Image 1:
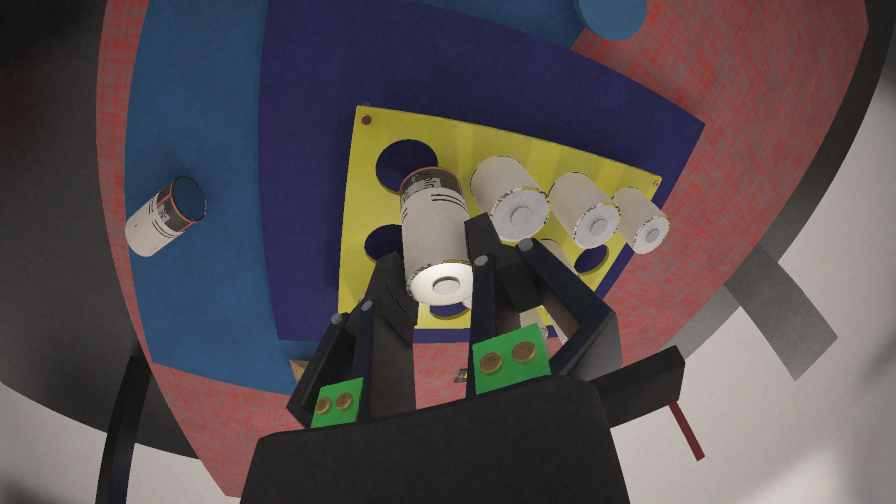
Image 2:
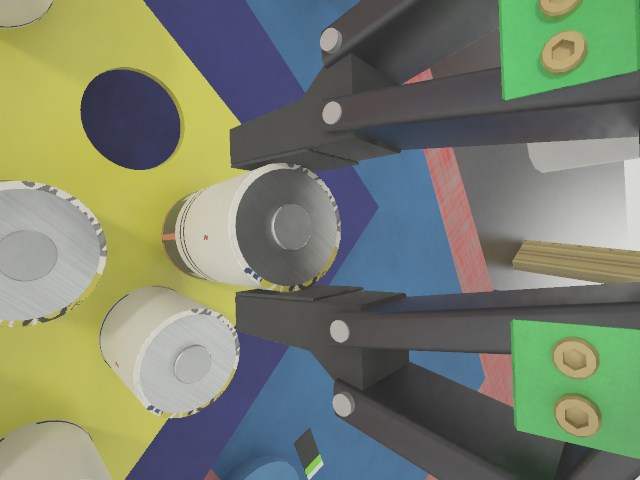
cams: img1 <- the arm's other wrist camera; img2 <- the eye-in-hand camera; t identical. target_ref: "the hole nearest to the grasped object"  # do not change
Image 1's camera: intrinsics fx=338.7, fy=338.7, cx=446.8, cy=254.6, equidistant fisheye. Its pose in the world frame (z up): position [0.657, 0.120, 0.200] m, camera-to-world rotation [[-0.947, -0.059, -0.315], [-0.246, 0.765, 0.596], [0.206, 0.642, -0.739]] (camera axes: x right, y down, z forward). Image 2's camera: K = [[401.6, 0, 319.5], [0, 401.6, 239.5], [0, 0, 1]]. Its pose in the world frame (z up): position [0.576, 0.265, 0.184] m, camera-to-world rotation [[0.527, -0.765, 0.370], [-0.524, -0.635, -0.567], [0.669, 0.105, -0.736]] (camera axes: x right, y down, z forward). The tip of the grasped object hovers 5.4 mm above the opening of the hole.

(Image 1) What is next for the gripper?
Tilt the grasped object's rear end 6 degrees right and 9 degrees closer to the camera, pivoting on its tip. Shift the grasped object 8 mm left and 14 mm closer to the camera. Then guide it straight in.
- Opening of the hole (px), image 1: (407, 168)
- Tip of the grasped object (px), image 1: (430, 191)
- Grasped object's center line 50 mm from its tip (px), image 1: (442, 264)
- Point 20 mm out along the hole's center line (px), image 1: (411, 186)
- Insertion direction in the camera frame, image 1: [-0.21, -0.64, 0.74]
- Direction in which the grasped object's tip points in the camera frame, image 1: [-0.14, -0.77, 0.63]
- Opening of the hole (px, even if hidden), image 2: (236, 222)
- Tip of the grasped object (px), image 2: (206, 235)
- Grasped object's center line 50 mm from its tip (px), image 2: (269, 229)
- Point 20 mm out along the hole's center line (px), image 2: (264, 226)
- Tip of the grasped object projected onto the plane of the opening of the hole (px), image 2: (200, 233)
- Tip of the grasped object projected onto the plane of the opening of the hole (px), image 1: (428, 186)
